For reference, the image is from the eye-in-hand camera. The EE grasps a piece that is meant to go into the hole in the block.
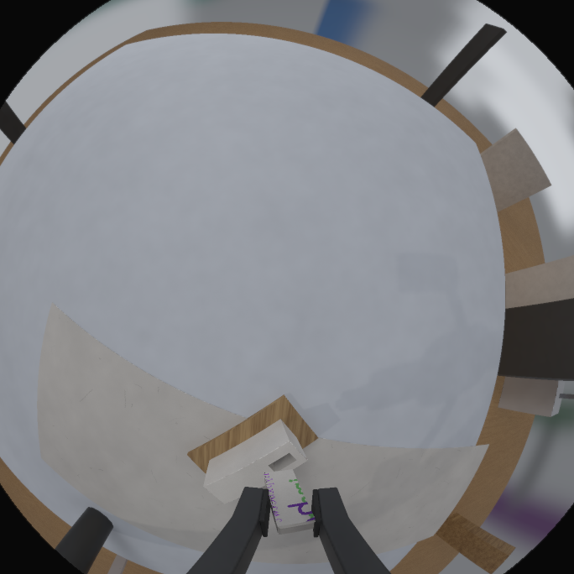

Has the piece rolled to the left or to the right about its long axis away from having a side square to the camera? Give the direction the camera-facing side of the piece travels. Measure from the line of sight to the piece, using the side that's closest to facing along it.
right
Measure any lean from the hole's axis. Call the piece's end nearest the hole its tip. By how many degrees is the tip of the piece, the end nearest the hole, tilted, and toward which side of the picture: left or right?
1.8° to the left
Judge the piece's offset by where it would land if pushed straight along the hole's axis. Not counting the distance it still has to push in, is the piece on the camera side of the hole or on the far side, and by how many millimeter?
On the camera side, 11.6 mm.
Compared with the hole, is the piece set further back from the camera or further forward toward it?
Further forward
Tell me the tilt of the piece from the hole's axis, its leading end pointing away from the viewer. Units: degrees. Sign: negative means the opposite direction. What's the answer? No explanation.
-3.8
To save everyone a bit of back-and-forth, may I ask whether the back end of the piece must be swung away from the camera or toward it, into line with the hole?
Toward
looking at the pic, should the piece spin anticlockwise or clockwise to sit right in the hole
anticlockwise
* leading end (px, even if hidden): (278, 474)
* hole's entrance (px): (282, 463)
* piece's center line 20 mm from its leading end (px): (285, 497)
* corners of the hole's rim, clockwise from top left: (267, 465), (289, 452), (296, 460), (275, 472)
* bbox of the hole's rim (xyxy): [267, 452, 296, 472]
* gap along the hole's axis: 26.0 mm
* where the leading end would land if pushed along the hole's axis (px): (272, 452)
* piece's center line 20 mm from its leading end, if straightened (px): (284, 496)
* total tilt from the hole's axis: 4.2°
